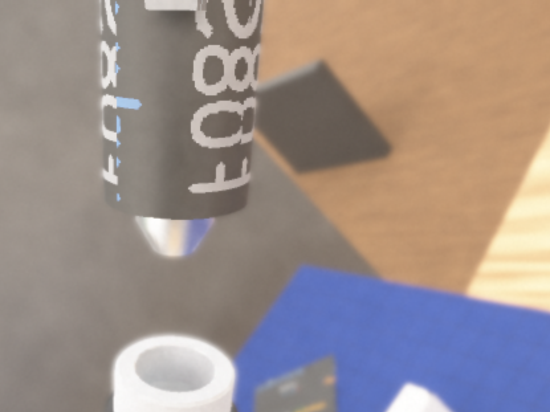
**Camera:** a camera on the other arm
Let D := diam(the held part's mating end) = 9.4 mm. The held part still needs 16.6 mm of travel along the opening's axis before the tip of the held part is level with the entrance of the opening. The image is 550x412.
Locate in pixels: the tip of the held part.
[173, 249]

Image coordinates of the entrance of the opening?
[175, 366]

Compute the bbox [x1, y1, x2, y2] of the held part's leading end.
[152, 242, 194, 256]

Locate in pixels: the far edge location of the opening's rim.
[176, 344]

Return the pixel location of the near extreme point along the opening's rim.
[173, 391]

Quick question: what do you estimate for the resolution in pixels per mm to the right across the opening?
7.5

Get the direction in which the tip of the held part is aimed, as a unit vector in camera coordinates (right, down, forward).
[-0.01, 0.90, 0.43]

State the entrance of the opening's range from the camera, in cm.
8.5 cm

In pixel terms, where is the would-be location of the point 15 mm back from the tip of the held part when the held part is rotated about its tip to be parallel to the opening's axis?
[183, 124]

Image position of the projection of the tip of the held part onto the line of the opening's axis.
[184, 253]

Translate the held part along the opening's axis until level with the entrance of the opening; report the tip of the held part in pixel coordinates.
[165, 361]

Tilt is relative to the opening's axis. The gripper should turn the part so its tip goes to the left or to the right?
So the tip goes to the left.

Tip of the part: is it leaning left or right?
Right.

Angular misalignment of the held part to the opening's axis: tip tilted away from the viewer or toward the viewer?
toward

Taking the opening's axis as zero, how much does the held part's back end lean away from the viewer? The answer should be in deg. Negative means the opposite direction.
5

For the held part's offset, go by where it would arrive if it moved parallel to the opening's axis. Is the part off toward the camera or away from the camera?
away from the camera

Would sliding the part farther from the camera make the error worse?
Yes
